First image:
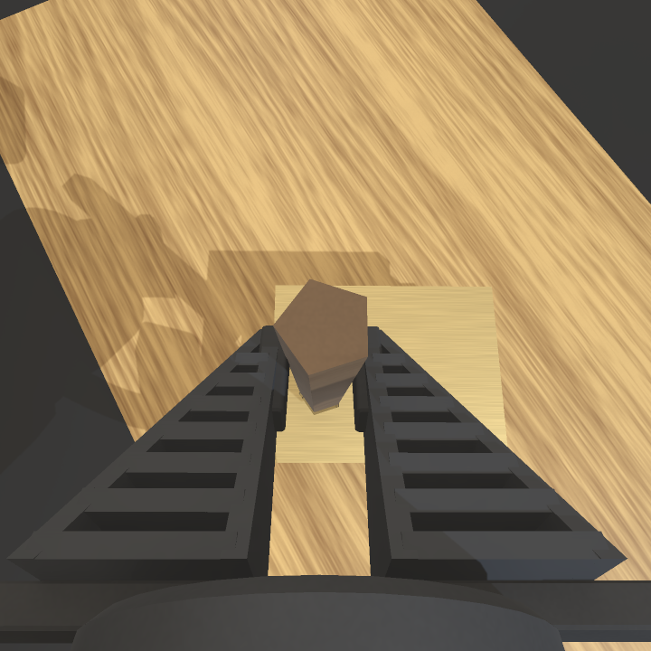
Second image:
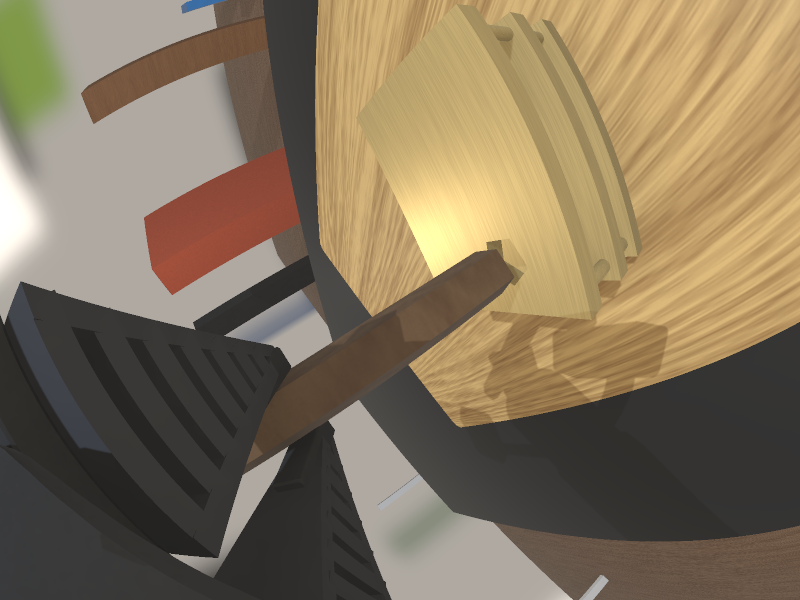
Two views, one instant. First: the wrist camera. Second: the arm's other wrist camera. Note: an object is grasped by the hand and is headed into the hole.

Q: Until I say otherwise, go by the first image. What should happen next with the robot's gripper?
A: It's lined up and straight, so slide it straight in.
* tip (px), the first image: [320, 391]
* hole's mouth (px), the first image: [321, 393]
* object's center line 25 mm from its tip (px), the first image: [321, 384]
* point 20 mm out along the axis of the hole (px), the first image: [321, 387]
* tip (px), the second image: [493, 270]
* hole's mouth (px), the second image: [505, 261]
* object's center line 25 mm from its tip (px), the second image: [433, 312]
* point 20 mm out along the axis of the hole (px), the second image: [462, 291]
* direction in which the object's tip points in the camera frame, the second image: [0.78, -0.49, 0.38]
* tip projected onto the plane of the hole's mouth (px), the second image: [505, 261]
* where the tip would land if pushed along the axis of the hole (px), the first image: [320, 393]
